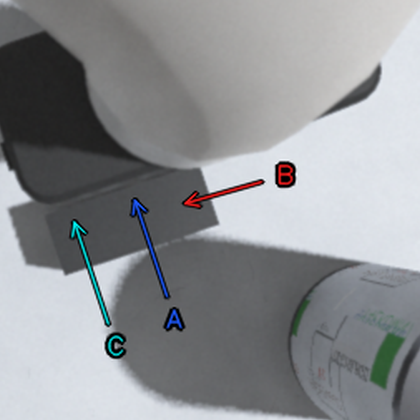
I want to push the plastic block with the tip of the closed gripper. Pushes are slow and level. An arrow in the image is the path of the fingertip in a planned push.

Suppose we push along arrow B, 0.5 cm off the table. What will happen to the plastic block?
It slides along with almost no turn.
